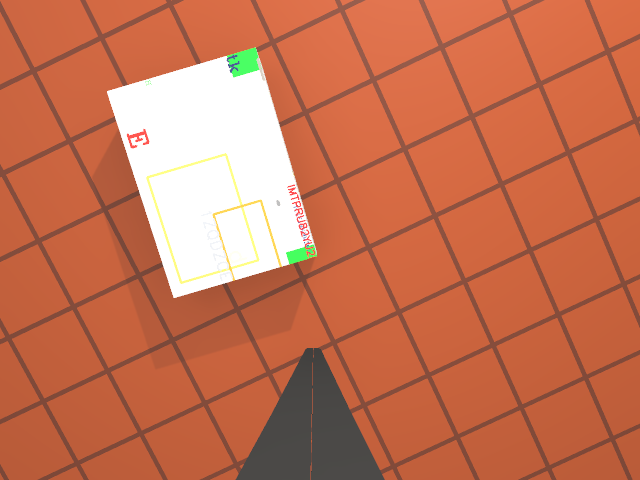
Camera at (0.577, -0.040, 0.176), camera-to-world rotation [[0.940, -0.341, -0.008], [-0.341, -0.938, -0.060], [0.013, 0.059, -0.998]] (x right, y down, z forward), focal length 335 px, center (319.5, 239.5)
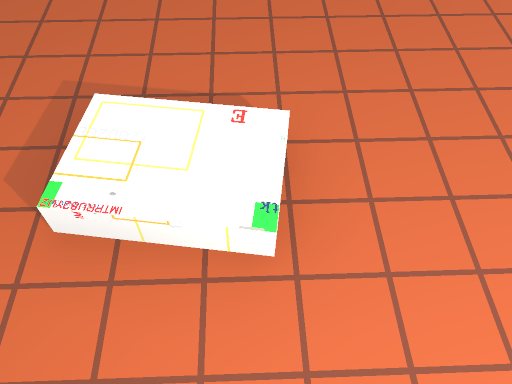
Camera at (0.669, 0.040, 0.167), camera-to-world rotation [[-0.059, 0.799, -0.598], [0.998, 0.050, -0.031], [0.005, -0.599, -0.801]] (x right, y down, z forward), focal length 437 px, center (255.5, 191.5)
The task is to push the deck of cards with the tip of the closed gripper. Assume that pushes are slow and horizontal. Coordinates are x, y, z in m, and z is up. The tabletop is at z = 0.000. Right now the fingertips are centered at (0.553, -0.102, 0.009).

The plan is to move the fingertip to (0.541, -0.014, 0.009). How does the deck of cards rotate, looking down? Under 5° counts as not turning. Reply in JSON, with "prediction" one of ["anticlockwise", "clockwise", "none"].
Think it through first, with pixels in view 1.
The push goes from (313, 350) to (230, 196).
In view 1, it goes mostly up.
The center of mass is at (219, 178).
The push's line passes through the center of mass.
Pushing up, through the center of mass, slides it with almost no turn.
Answer: {"prediction": "none"}

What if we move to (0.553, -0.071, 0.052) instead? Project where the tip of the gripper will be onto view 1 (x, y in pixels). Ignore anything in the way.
(284, 320)

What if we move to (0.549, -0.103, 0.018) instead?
(306, 362)
